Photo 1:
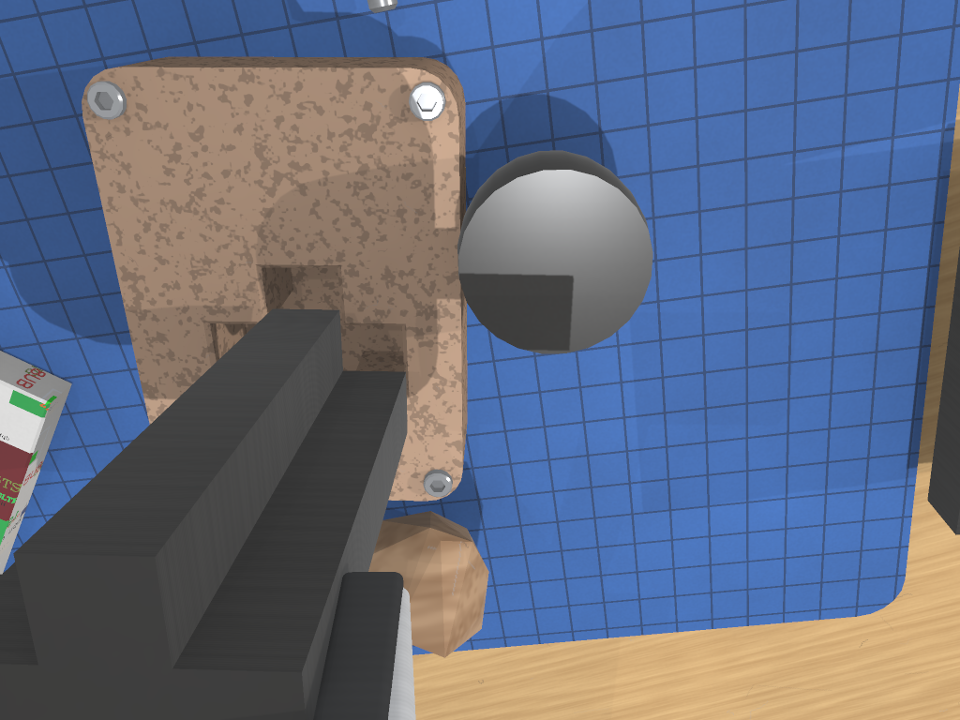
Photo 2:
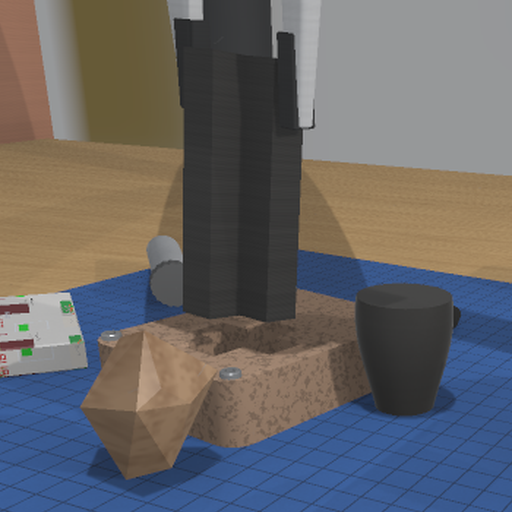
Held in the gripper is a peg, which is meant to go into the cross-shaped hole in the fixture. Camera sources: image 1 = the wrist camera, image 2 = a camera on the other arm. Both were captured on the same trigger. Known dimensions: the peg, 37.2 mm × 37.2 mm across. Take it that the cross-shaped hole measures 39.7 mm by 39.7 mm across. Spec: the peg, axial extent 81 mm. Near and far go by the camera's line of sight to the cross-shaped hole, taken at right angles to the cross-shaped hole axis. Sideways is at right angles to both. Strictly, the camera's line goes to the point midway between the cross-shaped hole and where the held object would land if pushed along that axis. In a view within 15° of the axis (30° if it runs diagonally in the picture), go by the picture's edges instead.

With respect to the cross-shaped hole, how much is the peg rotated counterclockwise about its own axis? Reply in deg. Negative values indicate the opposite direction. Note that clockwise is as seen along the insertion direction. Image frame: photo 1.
0
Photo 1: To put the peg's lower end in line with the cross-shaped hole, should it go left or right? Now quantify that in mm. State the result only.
4 mm left
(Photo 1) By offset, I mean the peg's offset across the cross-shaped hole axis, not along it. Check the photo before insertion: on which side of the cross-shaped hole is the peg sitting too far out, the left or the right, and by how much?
The right, 4 mm
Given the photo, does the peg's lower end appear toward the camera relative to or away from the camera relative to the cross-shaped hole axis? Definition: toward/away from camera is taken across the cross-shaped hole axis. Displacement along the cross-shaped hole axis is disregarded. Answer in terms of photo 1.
away
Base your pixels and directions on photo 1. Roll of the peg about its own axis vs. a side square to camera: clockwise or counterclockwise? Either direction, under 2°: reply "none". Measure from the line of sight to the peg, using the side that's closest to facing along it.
counterclockwise
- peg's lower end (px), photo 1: (312, 400)
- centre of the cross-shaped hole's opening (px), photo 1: (308, 360)
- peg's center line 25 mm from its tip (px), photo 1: (277, 458)
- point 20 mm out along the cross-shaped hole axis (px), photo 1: (282, 407)
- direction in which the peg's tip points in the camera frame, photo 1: [0.03, -0.33, 0.94]
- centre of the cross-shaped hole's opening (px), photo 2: (245, 335)
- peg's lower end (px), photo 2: (241, 309)
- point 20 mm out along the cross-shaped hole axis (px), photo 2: (241, 280)
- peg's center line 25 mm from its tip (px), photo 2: (243, 236)
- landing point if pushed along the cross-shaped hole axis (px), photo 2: (243, 340)
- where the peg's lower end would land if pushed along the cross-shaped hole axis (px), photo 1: (324, 375)
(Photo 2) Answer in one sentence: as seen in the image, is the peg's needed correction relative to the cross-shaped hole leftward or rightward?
Its needed correction is rightward.
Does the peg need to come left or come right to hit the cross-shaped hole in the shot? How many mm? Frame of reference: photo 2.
Right, 1 mm
